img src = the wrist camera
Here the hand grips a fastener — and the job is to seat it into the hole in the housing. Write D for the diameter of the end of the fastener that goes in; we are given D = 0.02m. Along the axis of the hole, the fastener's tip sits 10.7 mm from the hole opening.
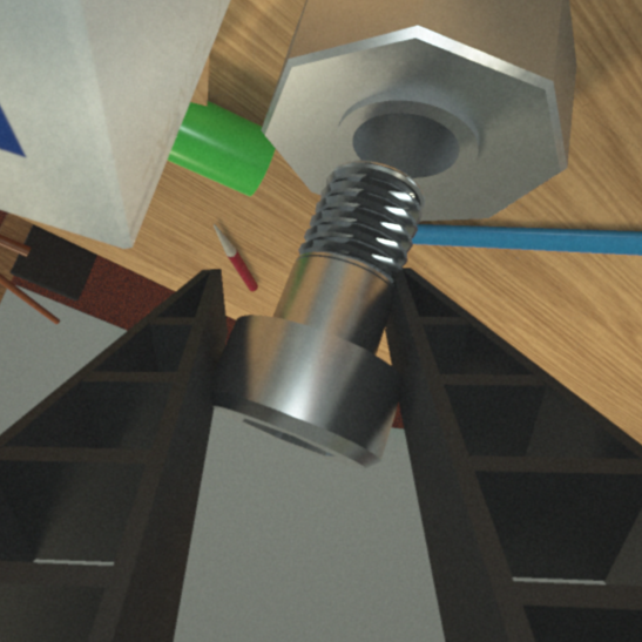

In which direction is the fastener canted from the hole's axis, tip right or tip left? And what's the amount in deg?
Right, 6°
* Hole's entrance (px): (404, 148)
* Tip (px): (376, 189)
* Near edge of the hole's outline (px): (412, 114)
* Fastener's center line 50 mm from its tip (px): (287, 435)
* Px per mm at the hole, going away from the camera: 3.0
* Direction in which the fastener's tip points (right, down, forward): [0.37, -0.87, 0.32]
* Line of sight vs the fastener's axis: 58°
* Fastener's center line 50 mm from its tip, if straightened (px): (317, 445)
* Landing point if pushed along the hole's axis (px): (386, 144)
